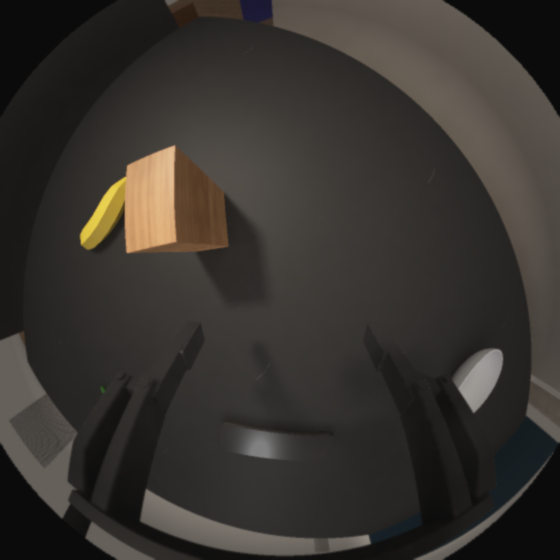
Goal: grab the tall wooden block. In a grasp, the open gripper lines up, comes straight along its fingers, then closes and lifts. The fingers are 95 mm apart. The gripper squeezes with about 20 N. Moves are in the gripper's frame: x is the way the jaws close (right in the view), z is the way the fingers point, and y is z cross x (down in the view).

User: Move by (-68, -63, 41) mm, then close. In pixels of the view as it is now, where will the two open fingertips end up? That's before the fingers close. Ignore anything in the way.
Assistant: (135, 223) and (251, 211)

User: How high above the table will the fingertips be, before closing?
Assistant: 48 mm

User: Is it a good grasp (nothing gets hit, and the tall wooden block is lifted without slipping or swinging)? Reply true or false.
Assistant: true

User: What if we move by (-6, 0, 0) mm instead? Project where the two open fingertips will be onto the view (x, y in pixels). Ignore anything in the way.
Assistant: (193, 330) and (355, 332)

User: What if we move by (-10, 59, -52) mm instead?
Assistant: (189, 447) and (344, 455)
